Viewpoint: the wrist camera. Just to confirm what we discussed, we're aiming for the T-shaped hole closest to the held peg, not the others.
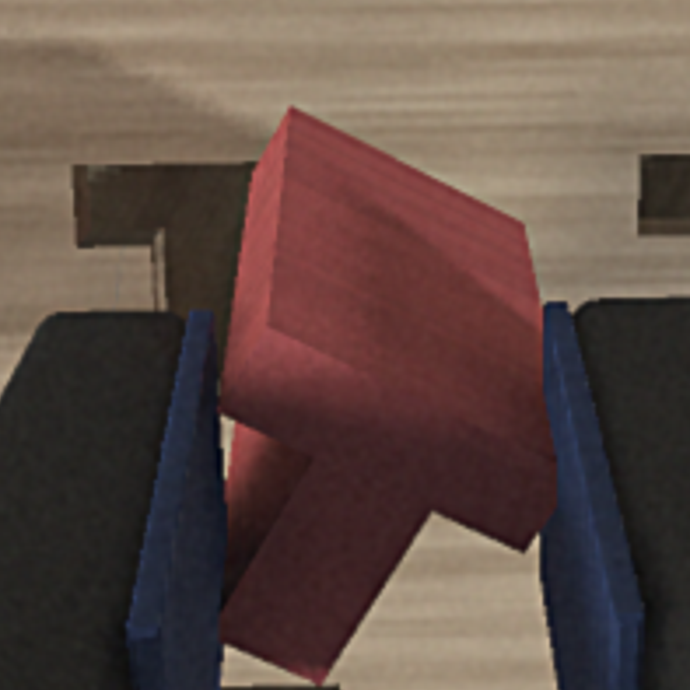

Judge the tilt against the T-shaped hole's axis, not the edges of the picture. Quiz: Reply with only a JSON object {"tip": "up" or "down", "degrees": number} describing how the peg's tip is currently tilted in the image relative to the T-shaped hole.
{"tip": "up", "degrees": 11}
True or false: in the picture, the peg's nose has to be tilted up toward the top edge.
False
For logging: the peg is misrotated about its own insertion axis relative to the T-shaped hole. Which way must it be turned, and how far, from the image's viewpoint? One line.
counterclockwise 30 degrees
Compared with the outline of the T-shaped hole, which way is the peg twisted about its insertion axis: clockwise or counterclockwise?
It's twisted clockwise.
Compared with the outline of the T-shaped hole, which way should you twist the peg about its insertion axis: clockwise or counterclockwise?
Twist it counterclockwise.
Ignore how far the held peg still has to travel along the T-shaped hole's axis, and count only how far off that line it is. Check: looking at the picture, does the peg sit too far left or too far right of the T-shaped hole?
Too far right
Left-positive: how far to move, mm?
12.5 mm
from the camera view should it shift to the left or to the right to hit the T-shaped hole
to the left
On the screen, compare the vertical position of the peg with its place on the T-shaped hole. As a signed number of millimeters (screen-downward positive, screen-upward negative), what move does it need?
+3.9 mm
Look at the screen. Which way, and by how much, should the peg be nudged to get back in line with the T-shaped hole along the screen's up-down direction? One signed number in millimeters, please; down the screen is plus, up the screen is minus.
+3.9 mm
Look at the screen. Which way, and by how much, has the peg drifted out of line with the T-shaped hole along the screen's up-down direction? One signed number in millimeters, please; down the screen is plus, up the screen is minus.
-3.9 mm
